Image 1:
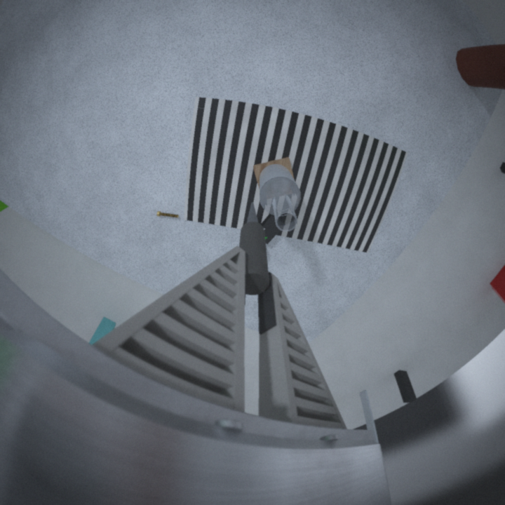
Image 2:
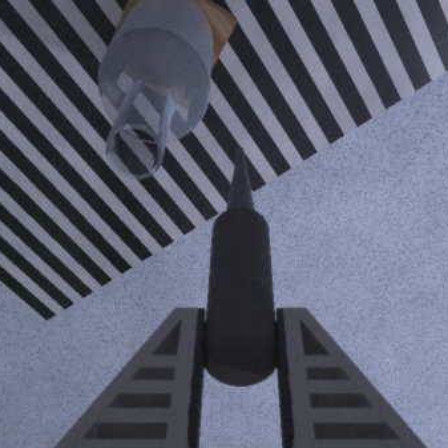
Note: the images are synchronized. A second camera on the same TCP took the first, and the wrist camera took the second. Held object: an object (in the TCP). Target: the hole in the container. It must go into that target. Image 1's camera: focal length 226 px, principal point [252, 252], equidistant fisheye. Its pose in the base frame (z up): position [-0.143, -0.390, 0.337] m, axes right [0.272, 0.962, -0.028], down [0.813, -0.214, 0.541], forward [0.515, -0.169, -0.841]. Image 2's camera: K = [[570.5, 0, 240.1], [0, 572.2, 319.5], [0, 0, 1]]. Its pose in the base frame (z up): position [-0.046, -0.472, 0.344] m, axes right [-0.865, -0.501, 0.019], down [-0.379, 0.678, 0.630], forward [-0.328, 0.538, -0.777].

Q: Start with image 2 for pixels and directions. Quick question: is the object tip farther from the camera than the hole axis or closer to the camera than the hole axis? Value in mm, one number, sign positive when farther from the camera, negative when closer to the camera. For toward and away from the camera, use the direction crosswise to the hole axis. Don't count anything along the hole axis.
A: -12.2
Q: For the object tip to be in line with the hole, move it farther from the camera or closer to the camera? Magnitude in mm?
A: Farther, 12.2 mm
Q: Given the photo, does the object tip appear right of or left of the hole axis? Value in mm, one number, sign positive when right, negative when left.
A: 33.8
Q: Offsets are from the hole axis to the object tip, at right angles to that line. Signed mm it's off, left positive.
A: -33.8 mm
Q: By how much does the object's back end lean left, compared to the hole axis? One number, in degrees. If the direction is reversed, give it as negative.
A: 0.9
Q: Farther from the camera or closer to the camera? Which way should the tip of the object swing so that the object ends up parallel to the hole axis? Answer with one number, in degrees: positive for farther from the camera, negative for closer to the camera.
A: 1.3
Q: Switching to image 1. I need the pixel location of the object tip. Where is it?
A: [252, 203]
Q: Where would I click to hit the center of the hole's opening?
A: [286, 221]
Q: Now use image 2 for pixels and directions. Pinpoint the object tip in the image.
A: [240, 149]
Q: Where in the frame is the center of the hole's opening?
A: [134, 152]
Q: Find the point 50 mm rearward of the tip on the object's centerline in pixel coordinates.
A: [240, 234]
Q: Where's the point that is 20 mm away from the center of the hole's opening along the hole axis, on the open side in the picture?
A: [126, 178]
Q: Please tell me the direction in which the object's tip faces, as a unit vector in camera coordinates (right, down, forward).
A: [0.00, -0.65, 0.76]
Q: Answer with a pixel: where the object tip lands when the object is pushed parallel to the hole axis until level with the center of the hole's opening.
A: [239, 135]
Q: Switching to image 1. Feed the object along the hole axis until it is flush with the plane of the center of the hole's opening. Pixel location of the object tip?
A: [252, 198]
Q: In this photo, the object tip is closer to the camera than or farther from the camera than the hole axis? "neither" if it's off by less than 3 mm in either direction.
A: Closer
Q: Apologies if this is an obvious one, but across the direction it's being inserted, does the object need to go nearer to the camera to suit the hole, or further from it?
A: further
